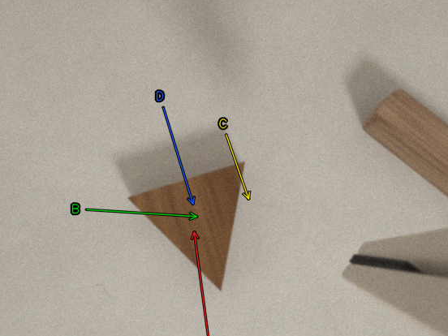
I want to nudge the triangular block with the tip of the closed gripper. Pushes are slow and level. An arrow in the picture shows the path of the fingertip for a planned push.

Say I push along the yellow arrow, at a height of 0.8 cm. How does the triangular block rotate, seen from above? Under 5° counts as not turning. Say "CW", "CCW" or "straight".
CW
